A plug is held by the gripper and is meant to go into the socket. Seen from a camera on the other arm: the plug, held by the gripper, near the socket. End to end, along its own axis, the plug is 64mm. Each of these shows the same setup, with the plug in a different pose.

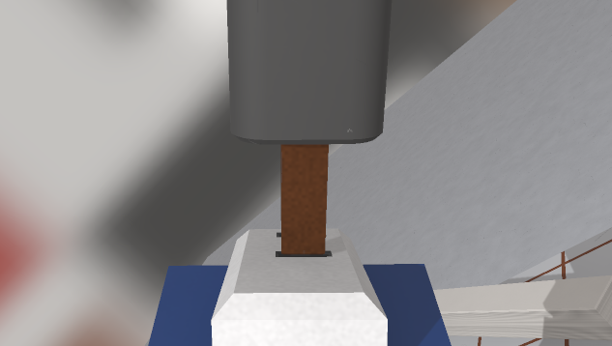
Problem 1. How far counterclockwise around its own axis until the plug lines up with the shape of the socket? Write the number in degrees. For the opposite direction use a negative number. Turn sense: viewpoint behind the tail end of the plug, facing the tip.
-0.6
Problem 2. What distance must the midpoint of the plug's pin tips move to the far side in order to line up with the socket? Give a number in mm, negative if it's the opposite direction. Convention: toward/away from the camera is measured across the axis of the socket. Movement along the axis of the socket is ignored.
2
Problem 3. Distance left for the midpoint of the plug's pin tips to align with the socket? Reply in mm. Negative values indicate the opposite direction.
0
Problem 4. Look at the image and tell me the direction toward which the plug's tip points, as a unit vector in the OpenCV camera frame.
[0.01, 0.92, 0.39]
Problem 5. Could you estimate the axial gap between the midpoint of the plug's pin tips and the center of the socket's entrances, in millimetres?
2

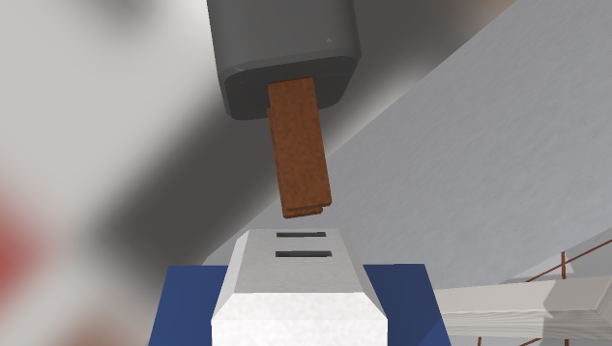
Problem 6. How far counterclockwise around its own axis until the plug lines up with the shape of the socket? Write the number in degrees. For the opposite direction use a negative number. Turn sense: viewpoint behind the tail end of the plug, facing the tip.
-3.3
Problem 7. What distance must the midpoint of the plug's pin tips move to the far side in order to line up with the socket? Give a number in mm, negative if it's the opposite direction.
5
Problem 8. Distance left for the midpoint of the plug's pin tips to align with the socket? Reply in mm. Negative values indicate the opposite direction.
1
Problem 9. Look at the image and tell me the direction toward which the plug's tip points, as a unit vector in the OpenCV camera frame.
[0.15, 0.99, -0.06]
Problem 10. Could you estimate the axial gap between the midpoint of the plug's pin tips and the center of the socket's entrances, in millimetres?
6

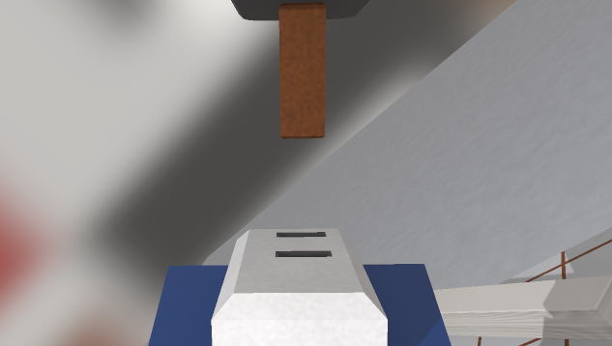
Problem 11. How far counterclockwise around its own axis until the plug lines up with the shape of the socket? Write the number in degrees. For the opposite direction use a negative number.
0.0
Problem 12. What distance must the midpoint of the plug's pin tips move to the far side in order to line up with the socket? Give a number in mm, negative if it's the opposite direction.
0
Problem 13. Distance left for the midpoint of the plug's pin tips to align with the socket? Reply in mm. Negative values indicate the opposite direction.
0
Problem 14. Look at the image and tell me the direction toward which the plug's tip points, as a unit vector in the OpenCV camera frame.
[0.02, 0.98, 0.22]
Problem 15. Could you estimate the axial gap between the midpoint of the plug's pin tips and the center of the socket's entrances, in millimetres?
17
